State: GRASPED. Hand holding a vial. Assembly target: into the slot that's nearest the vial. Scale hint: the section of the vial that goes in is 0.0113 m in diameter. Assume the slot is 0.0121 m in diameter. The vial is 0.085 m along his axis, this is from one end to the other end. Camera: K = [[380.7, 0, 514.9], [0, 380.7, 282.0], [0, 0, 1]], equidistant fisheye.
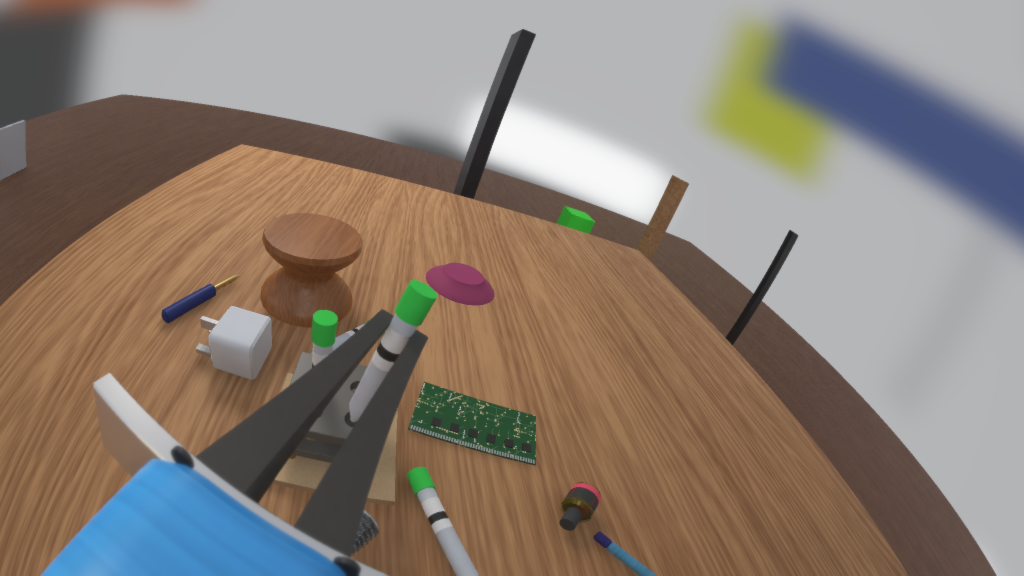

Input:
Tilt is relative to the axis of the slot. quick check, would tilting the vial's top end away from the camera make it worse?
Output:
yes

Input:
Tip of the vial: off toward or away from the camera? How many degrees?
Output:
Toward, 7°

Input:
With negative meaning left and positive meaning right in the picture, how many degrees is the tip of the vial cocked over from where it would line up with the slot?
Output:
-14°

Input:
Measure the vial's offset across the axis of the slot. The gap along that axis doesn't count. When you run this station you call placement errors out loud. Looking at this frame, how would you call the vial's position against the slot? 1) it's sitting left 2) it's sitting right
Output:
1

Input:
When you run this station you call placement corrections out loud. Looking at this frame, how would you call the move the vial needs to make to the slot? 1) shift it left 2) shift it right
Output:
2

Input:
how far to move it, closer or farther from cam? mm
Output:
farther, 7.7 mm
